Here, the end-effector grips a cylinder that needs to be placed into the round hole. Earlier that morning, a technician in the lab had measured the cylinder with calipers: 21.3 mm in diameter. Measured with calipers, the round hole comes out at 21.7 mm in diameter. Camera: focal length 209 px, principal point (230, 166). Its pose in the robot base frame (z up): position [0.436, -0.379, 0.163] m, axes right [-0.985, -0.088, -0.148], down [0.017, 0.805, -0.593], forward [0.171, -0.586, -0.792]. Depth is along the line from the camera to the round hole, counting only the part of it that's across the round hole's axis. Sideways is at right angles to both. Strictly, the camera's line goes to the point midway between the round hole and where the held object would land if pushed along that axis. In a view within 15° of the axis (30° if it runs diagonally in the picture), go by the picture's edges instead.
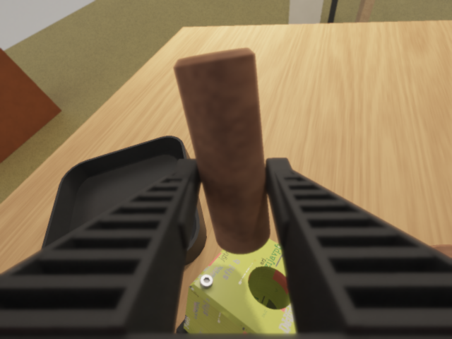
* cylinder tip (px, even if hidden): (243, 234)
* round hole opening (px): (270, 285)
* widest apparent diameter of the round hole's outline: 50 px
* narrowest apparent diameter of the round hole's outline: 37 px
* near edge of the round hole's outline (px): (265, 307)
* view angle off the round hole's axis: 39°
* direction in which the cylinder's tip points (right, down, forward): [0.15, 0.88, 0.45]
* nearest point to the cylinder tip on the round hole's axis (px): (289, 234)
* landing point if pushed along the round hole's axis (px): (229, 288)

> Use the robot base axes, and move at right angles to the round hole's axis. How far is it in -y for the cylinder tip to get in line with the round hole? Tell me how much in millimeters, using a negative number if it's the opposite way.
3.1

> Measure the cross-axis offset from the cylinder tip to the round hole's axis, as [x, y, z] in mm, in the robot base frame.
[-18.4, -3.1, -7.2]

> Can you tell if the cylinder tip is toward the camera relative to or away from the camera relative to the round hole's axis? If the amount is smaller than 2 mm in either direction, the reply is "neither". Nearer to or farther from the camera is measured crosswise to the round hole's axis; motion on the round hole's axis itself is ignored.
toward

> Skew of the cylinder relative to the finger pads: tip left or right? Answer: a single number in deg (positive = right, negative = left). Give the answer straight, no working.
8

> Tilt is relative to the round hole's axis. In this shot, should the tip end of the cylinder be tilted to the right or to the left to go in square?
It should be tilted to the left.

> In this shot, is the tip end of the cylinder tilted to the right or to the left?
It's tilted to the right.

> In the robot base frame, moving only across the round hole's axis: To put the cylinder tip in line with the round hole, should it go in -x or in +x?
-x

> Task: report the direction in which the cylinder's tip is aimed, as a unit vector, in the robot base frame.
[-0.06, 0.44, -0.90]

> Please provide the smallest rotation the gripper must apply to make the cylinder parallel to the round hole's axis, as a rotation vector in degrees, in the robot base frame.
[4, -16, -8]

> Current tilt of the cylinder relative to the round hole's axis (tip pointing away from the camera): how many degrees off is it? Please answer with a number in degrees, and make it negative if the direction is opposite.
8

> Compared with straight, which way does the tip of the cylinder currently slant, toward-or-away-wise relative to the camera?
Away from the camera
